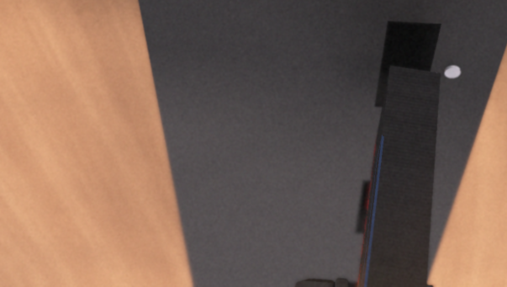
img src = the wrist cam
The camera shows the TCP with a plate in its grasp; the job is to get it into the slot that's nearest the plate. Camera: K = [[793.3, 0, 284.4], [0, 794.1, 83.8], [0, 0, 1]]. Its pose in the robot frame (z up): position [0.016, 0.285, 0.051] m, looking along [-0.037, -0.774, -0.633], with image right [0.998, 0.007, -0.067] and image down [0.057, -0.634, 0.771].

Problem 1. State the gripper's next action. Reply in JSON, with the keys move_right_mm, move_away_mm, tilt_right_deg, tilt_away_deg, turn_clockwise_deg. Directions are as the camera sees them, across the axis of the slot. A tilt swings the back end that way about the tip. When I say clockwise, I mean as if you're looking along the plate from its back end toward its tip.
{"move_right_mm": 0.2, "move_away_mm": -2.4, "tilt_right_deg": 6, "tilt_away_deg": 1, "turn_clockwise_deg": -1}
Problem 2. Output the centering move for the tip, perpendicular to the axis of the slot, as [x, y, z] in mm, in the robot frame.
[-0.1, 2.4, 0.0]
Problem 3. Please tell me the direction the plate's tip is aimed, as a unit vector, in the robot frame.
[0.11, -0.01, -0.99]
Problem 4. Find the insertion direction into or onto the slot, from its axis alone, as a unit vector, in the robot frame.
[0.00, 0.00, -1.00]
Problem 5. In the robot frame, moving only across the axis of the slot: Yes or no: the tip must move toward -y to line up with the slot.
No
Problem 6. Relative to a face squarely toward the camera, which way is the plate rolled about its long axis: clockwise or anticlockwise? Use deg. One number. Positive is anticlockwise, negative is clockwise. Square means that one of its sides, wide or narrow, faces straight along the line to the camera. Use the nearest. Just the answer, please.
-4.8
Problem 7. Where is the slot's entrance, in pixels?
x=405, y=68
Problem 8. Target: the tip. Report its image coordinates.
x=405, y=110
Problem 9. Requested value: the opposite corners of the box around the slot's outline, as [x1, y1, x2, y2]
[374, 20, 441, 109]
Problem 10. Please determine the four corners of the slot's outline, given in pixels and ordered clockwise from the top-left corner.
x=387, y=20, x=441, y=23, x=421, y=109, x=374, y=106
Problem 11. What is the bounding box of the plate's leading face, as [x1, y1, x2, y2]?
[374, 64, 440, 151]
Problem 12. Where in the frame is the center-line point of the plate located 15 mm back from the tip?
x=395, y=209
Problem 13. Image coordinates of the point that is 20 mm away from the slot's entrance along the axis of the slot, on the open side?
x=410, y=199
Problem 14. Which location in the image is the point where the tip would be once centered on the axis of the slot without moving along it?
x=406, y=98
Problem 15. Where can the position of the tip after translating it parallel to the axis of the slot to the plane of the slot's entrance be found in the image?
x=404, y=79
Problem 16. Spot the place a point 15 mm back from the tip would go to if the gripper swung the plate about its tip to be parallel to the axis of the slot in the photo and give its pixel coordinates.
x=409, y=211
